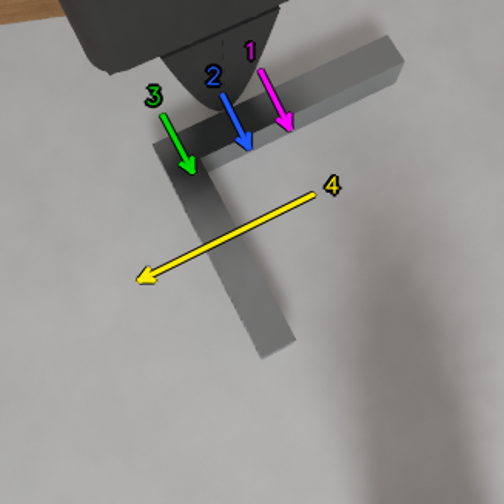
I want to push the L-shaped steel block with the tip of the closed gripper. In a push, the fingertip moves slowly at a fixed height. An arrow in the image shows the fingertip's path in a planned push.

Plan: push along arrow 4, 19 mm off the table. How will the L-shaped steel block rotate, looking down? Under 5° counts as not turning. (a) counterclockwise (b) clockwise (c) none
b
